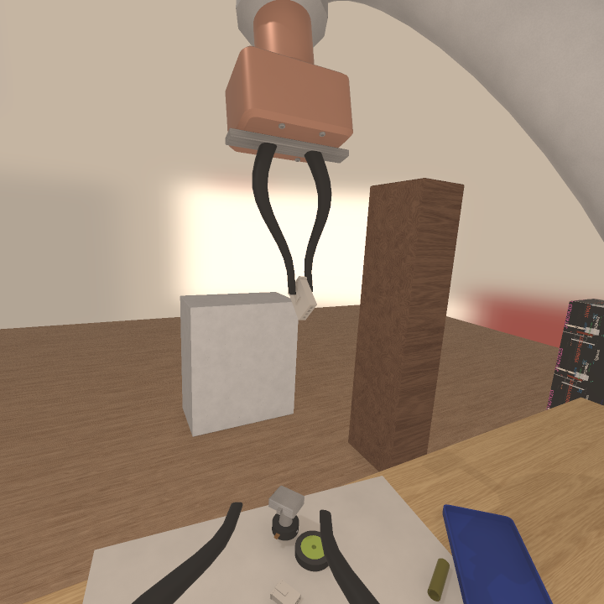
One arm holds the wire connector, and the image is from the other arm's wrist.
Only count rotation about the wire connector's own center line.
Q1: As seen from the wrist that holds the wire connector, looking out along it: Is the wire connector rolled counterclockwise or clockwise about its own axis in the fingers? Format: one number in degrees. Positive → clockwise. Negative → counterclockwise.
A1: -8
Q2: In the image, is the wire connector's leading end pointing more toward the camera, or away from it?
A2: toward
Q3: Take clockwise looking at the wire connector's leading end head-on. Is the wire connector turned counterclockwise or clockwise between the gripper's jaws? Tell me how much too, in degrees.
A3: 8° clockwise
